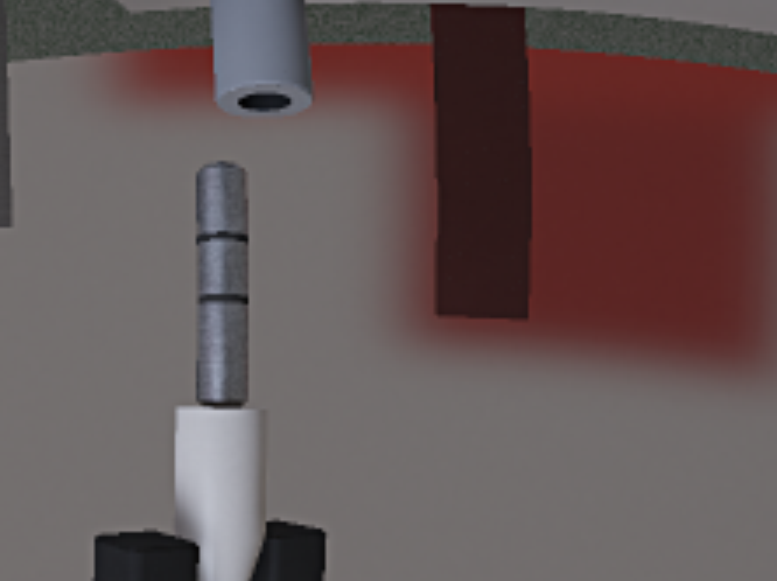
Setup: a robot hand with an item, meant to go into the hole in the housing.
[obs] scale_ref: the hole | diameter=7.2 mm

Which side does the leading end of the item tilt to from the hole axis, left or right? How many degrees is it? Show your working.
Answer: Leading end at (221,166)
50 mm back along its center line: (217,570)
If it were straight, that would be at (223,571)
The difference has a component of 5.2 px left
At about 8.11 px/mm, that's 5.2 / 8.11 = 0.6 mm
Its rear end leans asin(0.6 / 50) = 1° that way, so its leading end points right
So: Right, 1 deg

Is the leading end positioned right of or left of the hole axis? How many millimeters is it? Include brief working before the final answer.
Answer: Leading end at (221,166), hole at (264,101)
Gap along the axis ≈ 10.2 mm
Pushed straight in, it lands at (218,91)
Its miss has a component of 45.8 px left
Scale that way ≈ 7.67 px/mm
Offset = 45.8 / 7.67 = 6.0 mm
So: Left, 6.0 mm

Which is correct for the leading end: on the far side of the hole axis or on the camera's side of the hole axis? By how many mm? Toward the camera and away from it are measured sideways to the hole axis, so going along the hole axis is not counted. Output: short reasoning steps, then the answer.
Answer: Leading end at (221,166), hole at (264,101)
Gap along the axis ≈ 10.2 mm
Pushed straight in, it lands at (218,91)
Its miss has a component of 11.9 px towards the camera
Scale that way ≈ 2.73 px/mm
Offset = 11.9 / 2.73 = 4.4 mm
So: Camera's side, 4.4 mm

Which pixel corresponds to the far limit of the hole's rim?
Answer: (264,111)

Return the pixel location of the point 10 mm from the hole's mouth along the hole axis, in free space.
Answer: (268,173)
